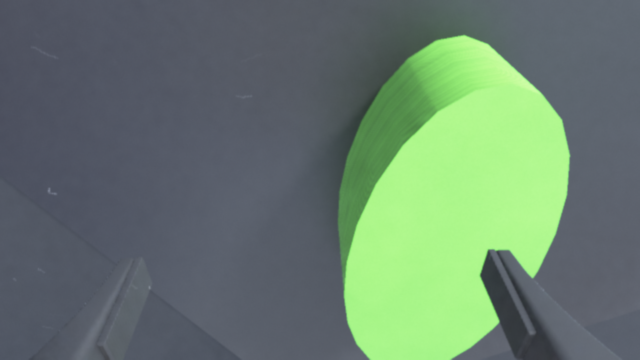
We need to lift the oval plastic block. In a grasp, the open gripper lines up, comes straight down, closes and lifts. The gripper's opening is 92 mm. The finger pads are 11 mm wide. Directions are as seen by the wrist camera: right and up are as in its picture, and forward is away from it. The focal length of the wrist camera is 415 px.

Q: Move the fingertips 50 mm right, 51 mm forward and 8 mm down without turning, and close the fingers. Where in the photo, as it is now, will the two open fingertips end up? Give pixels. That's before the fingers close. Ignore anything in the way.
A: [327, 260] and [558, 255]

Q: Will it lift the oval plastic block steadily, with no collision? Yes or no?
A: Yes

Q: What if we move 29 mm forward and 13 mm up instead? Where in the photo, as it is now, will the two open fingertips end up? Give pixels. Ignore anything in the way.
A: [183, 212] and [448, 206]

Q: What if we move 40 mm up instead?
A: [147, 124] and [481, 117]

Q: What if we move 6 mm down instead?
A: [148, 292] and [482, 284]

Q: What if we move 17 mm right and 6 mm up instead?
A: [209, 248] and [543, 241]
